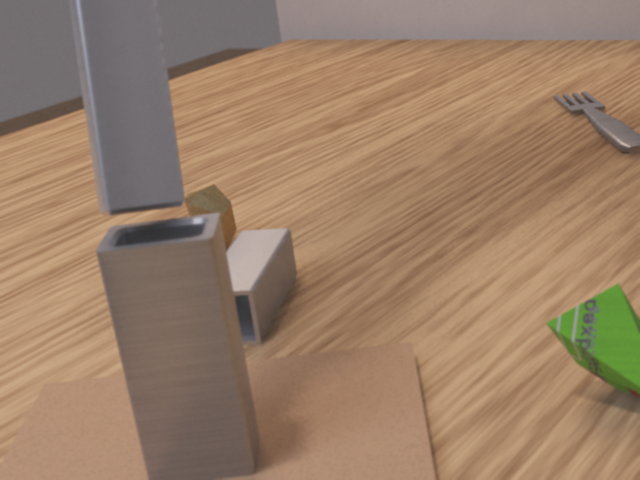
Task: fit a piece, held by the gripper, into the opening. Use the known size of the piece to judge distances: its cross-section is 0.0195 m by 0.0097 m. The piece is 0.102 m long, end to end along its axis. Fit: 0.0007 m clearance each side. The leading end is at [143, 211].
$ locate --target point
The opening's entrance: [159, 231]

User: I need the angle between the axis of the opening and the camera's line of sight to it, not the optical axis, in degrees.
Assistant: 71
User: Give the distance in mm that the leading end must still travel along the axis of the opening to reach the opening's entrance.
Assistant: 3.9 mm
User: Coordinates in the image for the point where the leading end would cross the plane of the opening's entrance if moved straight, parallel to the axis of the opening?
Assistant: [146, 226]
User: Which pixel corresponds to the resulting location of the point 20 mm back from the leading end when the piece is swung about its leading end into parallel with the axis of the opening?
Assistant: [126, 131]
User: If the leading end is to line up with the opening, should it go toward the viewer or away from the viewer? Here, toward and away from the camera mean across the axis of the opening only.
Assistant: toward
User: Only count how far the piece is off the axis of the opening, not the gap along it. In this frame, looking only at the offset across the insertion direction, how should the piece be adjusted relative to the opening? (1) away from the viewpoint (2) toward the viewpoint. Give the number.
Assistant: 2
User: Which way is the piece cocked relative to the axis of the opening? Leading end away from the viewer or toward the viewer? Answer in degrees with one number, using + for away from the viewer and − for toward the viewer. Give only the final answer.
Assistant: -19
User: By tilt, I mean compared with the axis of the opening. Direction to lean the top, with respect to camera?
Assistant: Toward the camera.
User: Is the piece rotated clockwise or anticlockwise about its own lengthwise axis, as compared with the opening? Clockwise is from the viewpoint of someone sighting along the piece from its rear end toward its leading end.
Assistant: anticlockwise
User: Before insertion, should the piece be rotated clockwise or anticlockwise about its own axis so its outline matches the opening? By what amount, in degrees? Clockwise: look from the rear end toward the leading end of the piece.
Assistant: 26° clockwise
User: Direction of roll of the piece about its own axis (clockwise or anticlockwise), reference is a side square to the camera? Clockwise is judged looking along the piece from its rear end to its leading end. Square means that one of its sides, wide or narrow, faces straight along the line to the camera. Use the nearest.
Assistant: anticlockwise
